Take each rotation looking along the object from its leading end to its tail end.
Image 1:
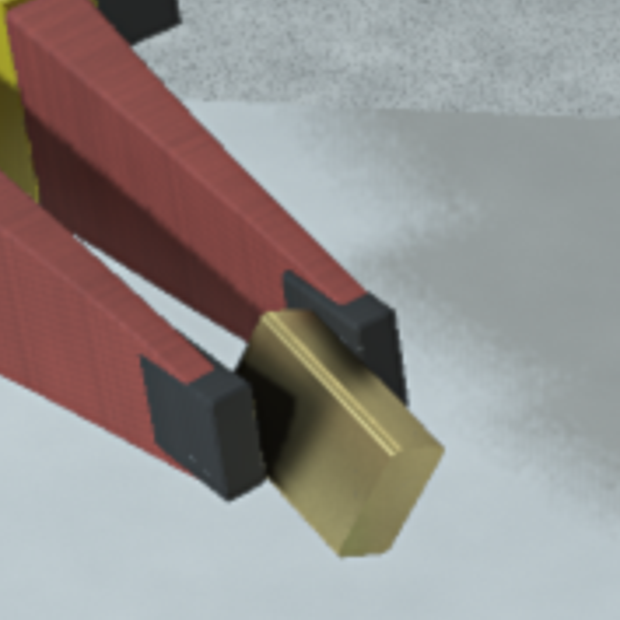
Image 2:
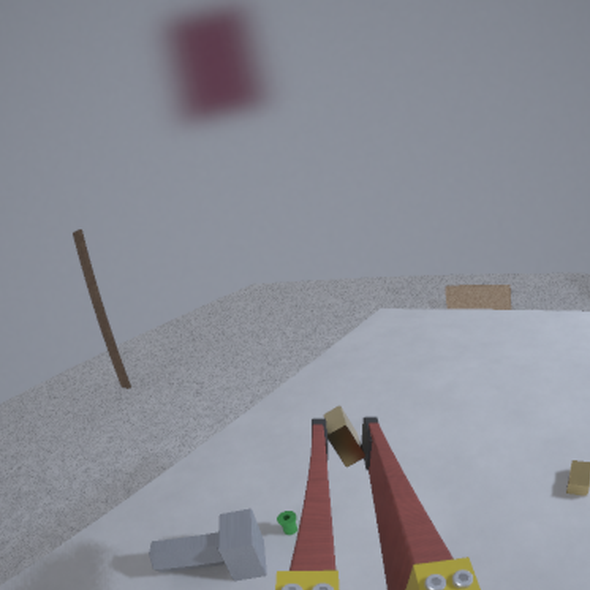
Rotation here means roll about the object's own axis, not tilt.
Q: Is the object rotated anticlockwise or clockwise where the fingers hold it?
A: clockwise
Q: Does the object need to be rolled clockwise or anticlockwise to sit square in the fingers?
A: anticlockwise
